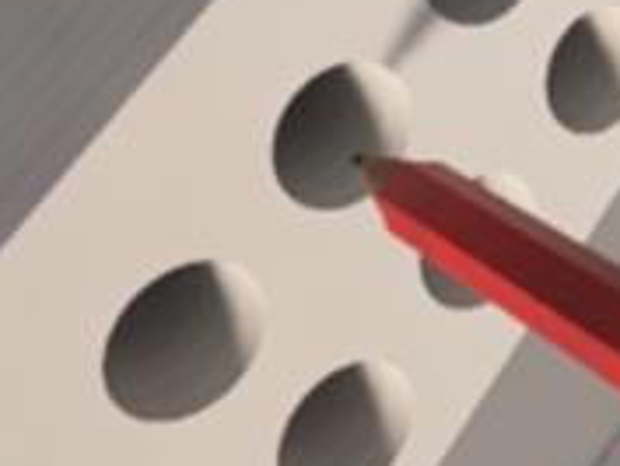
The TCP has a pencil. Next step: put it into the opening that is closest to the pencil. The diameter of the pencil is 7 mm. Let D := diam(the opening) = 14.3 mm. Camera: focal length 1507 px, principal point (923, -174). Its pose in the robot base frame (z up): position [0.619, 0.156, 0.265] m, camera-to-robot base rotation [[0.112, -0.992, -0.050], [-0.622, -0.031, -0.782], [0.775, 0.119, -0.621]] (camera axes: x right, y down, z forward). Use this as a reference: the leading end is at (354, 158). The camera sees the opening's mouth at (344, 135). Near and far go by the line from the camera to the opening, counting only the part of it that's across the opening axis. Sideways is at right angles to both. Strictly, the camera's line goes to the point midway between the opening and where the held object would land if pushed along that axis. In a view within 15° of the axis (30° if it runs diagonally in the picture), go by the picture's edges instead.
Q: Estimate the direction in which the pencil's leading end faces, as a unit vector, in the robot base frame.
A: [0.00, -0.11, -0.99]
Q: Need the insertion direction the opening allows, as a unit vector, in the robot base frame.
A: [0.00, 0.00, -1.00]
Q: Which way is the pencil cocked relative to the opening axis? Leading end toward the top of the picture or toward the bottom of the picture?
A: up
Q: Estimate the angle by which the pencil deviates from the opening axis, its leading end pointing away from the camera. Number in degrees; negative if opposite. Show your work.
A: If it were straight, the pencil would be seen about 36° from end-on
It's seen about 30° from end-on
Its rear end leans 36 - 30 = 6° nearer to the camera, so its leading end points further from the camera
Answer: 6
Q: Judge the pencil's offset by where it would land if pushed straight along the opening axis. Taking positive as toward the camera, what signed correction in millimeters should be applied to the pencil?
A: -1.6 mm
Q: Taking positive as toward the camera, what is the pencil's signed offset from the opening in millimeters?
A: +1.6 mm
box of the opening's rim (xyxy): [271, 61, 411, 210]
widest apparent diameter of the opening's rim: 161 px
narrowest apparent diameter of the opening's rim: 126 px
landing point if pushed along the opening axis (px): (323, 143)
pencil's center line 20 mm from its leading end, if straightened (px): (485, 220)
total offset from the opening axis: 2.1 mm
